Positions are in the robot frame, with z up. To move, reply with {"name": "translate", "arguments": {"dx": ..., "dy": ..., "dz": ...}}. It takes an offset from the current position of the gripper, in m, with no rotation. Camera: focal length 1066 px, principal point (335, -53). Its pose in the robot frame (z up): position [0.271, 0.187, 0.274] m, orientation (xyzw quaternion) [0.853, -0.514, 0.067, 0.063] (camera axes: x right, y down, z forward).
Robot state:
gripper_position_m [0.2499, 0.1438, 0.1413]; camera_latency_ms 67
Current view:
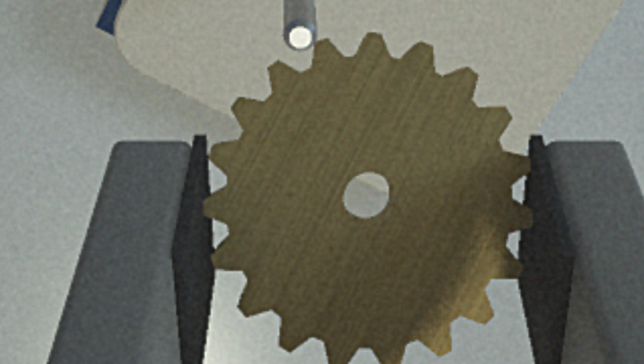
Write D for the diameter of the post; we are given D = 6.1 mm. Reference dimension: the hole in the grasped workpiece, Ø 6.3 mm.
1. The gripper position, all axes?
[0.2499, 0.1438, 0.1413]

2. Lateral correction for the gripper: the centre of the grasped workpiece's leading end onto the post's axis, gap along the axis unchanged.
{"name": "translate", "arguments": {"dx": -0.0023, "dy": 0.0076, "dz": -0.0007}}

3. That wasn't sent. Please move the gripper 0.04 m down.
{"name": "translate", "arguments": {"dx": 0.0000, "dy": 0.0000, "dz": -0.0400}}
